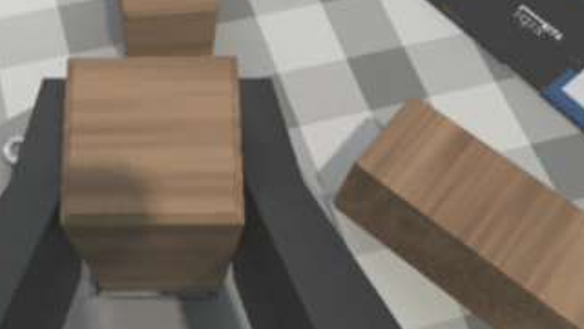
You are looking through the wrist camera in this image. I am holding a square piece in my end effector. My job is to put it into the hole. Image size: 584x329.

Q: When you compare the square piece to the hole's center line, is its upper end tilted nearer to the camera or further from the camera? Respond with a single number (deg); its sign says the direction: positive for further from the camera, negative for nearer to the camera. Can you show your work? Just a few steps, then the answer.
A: If it were straight, the square piece would be seen about 21° from end-on
It's seen about 12° from end-on
Its upper end leans 21 - 12 = 9° nearer to the camera, so its tip points further from the camera
Answer: -9
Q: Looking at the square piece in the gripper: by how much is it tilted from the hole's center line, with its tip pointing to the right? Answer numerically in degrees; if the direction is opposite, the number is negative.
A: 2
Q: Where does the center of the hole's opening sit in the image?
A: (154, 238)
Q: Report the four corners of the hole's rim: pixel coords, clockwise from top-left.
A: (99, 184), (210, 186), (213, 295), (94, 294)
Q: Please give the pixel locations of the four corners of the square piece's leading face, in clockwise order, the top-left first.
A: (112, 184), (212, 183), (215, 285), (110, 286)
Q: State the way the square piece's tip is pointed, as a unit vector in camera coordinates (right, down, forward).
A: [0.03, 0.34, 0.94]
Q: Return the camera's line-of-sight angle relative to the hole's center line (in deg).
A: 21
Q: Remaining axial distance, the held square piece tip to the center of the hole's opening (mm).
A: 2.0 mm
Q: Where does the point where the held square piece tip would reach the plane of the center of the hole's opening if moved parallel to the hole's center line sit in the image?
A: (162, 237)
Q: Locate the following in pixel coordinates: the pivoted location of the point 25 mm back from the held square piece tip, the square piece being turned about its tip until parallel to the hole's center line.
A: (166, 176)
